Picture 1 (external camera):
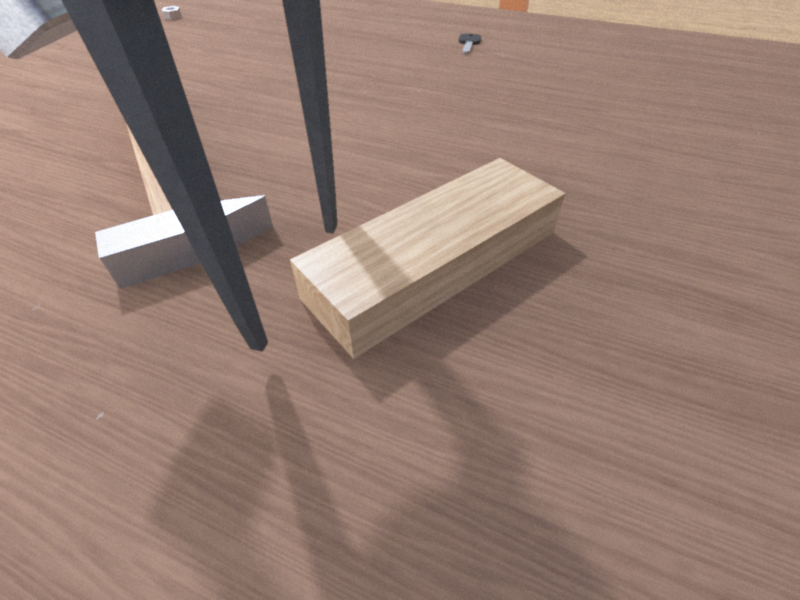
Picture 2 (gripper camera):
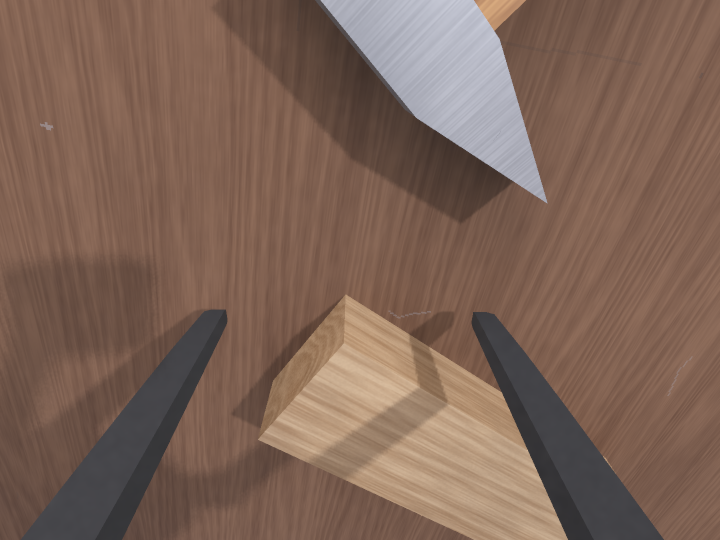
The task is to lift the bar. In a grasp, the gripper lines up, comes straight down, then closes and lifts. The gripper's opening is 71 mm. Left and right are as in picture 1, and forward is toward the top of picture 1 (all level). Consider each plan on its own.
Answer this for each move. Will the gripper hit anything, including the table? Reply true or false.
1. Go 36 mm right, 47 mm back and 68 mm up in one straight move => false
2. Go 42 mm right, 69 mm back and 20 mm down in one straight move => true
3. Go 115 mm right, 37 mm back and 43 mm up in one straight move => true
